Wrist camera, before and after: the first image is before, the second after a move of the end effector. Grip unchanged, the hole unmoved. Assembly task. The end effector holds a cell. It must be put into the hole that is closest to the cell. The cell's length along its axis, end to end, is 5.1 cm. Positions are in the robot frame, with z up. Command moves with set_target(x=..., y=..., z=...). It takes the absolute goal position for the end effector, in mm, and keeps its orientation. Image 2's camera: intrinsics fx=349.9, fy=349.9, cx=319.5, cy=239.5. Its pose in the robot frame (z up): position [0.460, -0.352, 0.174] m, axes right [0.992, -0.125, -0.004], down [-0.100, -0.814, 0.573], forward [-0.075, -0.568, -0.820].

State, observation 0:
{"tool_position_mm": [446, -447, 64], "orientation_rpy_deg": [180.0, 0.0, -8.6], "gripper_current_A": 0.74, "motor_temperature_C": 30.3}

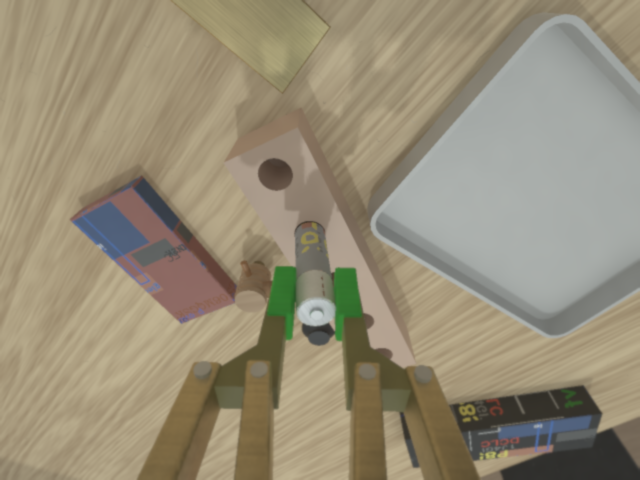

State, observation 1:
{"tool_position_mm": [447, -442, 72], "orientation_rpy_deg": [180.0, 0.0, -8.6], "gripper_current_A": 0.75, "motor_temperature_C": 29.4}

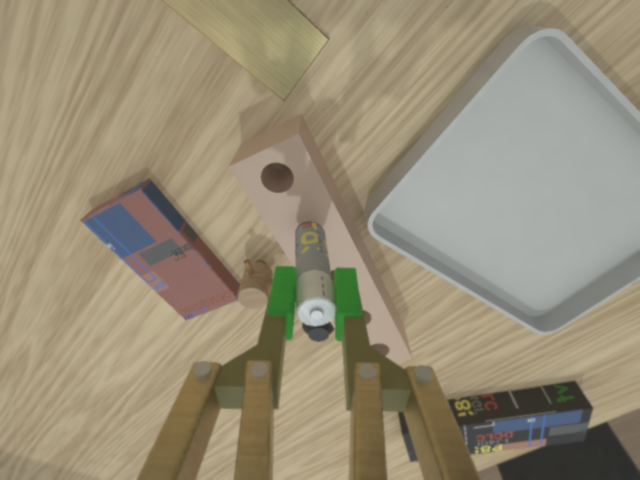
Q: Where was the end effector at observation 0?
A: [446, -447, 64]
